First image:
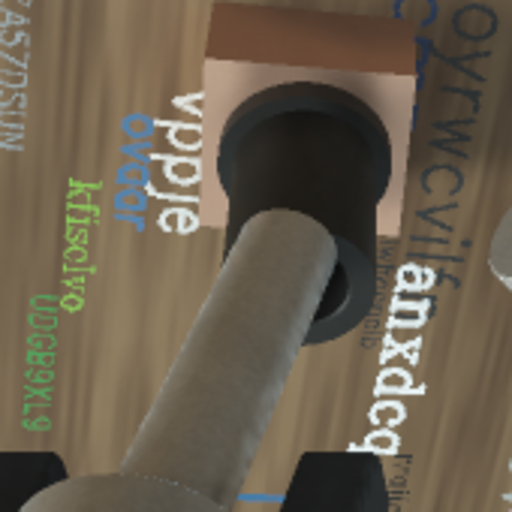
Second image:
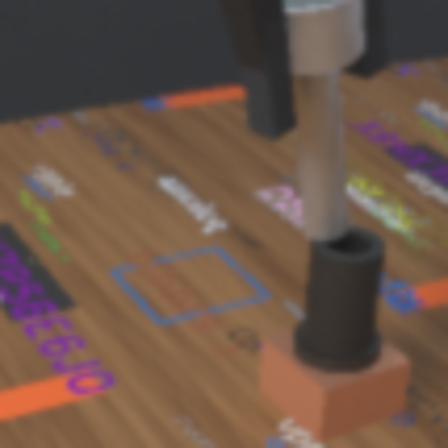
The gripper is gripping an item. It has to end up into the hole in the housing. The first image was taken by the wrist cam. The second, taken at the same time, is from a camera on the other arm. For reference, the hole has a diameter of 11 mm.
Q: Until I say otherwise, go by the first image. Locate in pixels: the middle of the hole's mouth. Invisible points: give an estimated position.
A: (299, 288)
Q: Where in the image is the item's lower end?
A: (288, 248)
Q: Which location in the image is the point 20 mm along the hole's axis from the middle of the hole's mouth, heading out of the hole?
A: (293, 402)
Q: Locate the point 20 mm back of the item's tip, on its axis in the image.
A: (234, 364)
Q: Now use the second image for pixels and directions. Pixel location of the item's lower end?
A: (326, 226)
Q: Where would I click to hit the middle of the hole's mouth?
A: (348, 242)
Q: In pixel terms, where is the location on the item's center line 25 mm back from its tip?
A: (318, 135)
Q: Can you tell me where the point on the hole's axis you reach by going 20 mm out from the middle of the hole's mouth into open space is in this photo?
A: (357, 163)
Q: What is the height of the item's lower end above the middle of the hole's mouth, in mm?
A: 1.4
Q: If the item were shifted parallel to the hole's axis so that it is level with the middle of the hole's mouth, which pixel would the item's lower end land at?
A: (326, 231)
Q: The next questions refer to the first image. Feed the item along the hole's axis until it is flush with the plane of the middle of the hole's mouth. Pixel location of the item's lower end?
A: (289, 240)
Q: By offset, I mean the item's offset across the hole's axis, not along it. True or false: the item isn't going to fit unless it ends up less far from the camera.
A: False
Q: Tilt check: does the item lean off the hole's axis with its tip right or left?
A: Right
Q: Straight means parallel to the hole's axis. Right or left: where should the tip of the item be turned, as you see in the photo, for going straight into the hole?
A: left
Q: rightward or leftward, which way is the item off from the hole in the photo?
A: leftward
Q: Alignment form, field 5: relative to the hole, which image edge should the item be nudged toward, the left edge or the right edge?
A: Right edge
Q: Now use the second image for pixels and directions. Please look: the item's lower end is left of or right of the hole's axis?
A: Left
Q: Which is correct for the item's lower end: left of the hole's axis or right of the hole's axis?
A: Left
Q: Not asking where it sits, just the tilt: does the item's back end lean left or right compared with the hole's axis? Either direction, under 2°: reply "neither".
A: Left
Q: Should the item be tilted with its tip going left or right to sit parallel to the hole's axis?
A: Left
